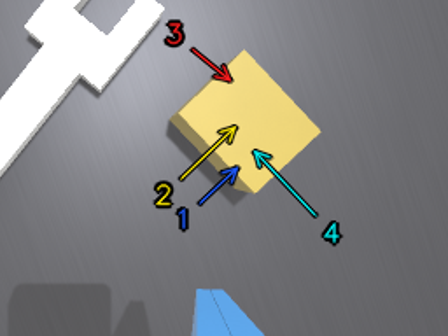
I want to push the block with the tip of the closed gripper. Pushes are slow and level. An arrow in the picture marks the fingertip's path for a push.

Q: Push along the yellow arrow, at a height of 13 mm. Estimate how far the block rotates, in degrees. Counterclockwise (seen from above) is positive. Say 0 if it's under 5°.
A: 0
